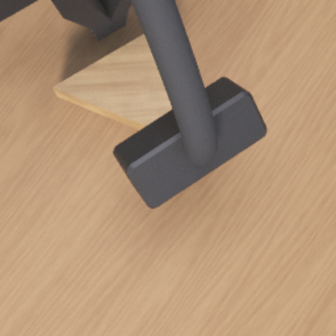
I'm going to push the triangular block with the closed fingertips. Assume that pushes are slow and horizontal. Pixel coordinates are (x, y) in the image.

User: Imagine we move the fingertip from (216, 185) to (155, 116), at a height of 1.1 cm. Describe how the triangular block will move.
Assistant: It slides along with almost no turn.
